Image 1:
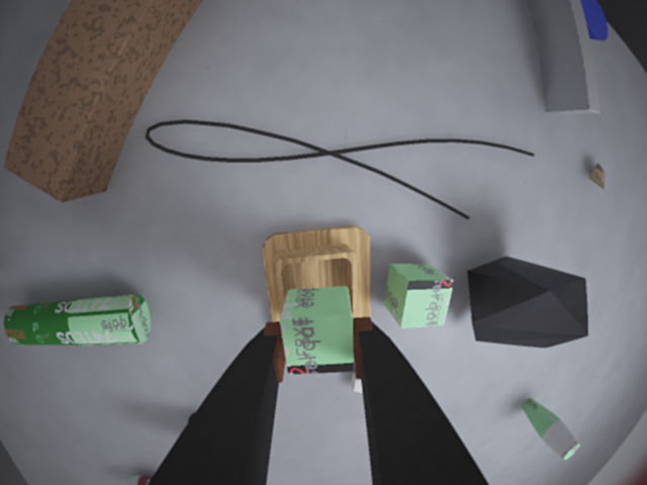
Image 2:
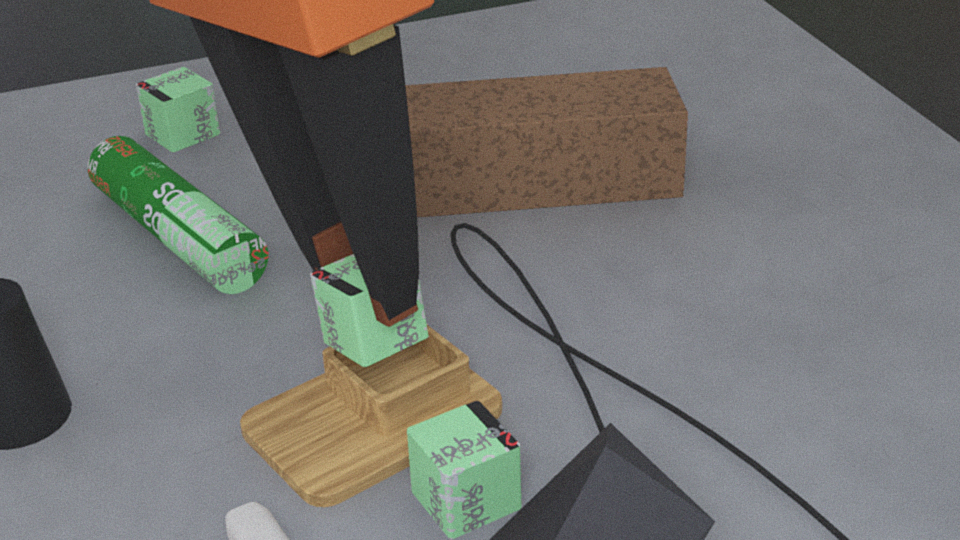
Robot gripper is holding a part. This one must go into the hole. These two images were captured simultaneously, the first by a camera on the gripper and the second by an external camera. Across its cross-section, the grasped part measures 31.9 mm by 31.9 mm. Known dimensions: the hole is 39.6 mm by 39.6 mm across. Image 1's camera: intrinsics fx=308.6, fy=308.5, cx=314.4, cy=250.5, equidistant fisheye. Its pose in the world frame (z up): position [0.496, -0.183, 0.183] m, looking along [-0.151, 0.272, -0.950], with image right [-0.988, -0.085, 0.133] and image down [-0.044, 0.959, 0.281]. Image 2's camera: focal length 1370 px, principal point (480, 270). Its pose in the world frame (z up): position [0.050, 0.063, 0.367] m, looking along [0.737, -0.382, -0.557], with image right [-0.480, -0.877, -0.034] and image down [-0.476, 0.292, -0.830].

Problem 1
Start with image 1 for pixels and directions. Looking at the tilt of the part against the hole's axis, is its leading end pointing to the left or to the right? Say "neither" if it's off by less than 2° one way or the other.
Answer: Right

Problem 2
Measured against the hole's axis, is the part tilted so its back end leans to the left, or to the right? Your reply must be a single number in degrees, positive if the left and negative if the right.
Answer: 9

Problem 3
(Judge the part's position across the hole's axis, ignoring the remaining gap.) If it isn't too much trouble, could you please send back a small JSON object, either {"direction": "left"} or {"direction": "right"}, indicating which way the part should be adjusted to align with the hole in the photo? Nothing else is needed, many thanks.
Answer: {"direction": "right"}

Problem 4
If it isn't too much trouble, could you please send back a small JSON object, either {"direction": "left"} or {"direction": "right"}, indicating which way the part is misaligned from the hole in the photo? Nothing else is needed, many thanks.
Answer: {"direction": "left"}

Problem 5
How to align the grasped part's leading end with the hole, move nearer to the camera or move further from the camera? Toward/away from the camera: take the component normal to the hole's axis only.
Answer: Nearer

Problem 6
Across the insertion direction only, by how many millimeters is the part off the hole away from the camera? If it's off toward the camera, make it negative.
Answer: +7.0 mm
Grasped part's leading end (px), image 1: (319, 314)
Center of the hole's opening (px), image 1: (318, 293)
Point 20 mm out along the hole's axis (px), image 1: (324, 309)
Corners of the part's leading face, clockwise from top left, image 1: (287, 289), (347, 285), (349, 336), (293, 339)
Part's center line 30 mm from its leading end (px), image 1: (318, 344)
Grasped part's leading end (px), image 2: (376, 339)
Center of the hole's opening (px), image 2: (395, 354)
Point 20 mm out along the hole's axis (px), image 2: (391, 315)
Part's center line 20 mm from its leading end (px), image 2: (367, 296)
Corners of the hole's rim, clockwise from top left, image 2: (328, 351), (406, 315), (462, 358), (382, 397)
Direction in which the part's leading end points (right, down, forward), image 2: [0.13, 0.89, 0.44]
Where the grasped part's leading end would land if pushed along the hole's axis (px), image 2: (378, 360)
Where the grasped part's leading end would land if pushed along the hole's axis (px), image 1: (316, 305)

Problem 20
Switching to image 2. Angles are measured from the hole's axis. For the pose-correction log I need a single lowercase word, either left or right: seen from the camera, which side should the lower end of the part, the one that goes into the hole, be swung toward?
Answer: left

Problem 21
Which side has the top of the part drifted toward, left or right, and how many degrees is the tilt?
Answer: Left, 5°
